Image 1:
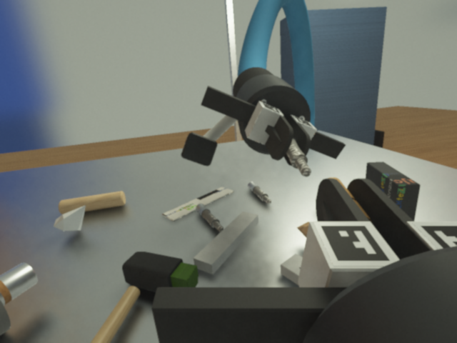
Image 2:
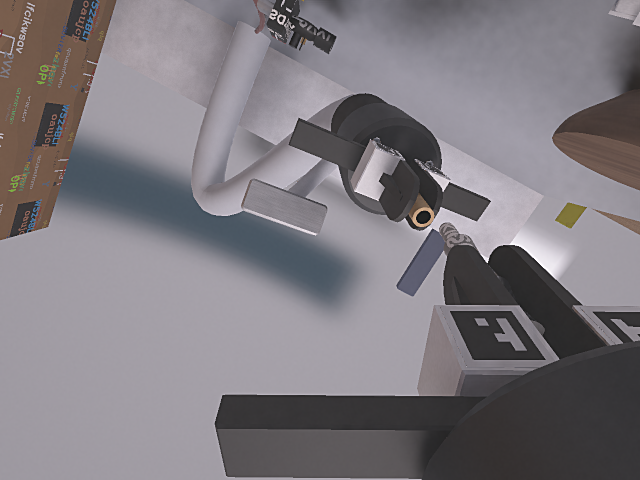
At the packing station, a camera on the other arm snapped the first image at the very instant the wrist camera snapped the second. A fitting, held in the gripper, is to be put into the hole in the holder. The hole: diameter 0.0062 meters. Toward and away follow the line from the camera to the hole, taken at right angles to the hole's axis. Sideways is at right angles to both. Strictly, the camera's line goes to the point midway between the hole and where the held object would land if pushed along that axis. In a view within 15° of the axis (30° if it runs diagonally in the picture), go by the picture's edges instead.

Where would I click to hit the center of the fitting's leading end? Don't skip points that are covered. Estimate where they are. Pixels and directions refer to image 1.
x=307, y=173

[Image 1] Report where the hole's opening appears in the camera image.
x=330, y=186

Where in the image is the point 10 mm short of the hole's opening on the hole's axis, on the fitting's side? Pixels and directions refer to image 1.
x=323, y=175

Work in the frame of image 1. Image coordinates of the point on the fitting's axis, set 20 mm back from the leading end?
x=296, y=157

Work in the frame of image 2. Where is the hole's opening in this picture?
x=423, y=217

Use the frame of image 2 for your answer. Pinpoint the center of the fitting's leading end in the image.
x=445, y=227

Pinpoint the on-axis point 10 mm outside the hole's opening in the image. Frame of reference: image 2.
x=430, y=228

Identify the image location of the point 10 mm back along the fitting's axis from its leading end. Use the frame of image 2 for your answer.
x=454, y=240

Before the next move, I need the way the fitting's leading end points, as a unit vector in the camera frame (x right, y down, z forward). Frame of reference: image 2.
[0.01, -0.48, 0.88]

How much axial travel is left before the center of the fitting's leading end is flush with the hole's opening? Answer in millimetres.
23.2 mm

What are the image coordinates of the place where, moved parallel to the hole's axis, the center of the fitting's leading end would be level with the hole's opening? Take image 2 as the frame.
x=425, y=201

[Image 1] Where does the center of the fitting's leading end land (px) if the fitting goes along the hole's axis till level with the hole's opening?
x=321, y=198

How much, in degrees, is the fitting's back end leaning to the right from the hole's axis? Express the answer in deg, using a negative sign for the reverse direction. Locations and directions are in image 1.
-1.1

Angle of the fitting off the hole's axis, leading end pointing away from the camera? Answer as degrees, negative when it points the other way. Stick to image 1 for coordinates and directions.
2.0

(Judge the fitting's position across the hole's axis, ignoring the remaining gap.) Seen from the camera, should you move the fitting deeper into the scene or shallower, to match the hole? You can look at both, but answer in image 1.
Shallower

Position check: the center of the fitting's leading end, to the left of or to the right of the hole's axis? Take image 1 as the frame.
left

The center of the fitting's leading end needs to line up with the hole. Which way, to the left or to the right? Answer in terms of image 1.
right

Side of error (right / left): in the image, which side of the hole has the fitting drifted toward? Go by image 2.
Right

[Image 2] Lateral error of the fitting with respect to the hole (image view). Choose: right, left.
Right

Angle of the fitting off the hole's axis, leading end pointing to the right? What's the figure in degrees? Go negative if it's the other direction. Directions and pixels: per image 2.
1.9
